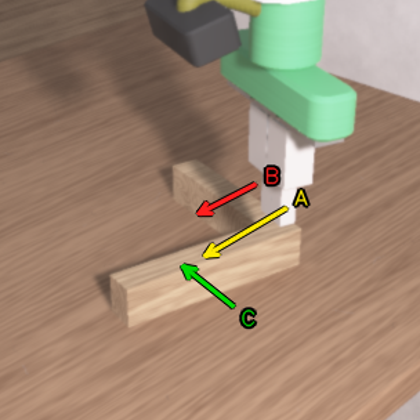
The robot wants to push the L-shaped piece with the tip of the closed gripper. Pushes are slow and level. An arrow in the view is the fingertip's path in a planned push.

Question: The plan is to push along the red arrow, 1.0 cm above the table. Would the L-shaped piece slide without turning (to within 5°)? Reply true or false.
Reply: false
